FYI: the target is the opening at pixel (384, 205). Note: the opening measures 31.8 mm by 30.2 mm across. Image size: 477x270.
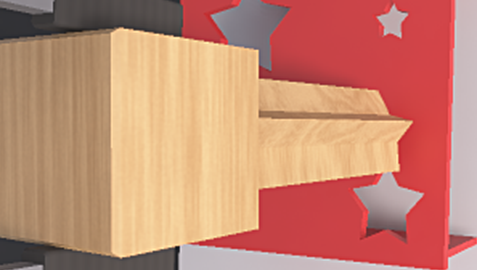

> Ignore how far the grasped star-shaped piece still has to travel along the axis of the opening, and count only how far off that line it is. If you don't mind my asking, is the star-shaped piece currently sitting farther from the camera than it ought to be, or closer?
closer
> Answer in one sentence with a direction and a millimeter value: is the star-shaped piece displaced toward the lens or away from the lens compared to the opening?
It is displaced 2.7 mm toward the lens.
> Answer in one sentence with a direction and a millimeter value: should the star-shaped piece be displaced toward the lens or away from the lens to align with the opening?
It should be displaced 2.7 mm away from the lens.
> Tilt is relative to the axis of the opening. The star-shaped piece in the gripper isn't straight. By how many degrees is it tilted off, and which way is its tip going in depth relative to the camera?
6°, tip toward the camera
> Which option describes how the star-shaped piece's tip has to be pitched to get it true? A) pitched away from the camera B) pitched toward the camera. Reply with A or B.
A
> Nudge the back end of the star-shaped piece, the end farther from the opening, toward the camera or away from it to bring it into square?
Toward the camera
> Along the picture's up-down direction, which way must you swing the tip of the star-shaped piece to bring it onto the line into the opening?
Downward
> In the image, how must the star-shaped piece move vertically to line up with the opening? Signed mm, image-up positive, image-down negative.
-26.1 mm
